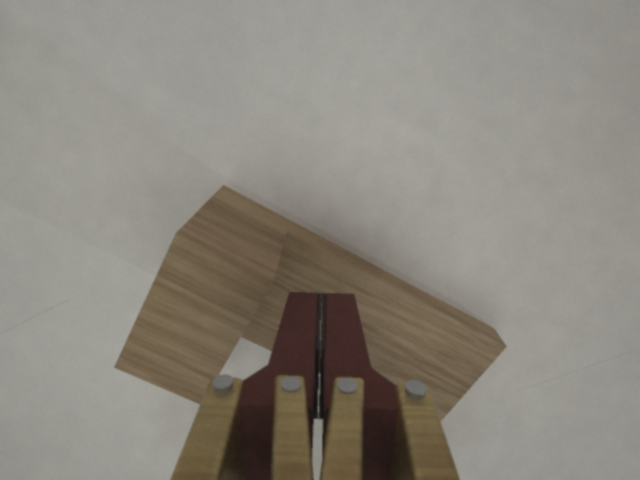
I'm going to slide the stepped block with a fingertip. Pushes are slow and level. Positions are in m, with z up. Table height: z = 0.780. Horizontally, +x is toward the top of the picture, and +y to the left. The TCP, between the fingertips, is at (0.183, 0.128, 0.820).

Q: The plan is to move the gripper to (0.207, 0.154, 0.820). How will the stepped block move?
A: It slides, and turns counterclockwise by about 15° (seen from above).

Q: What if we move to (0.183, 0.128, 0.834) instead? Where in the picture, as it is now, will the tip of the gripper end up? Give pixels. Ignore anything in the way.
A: (320, 348)

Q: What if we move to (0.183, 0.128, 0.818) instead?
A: (321, 320)

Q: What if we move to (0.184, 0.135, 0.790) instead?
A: (303, 281)

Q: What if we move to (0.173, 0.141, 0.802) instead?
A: (288, 320)

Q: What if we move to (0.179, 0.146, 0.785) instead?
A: (278, 285)

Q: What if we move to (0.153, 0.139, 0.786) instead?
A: (297, 339)
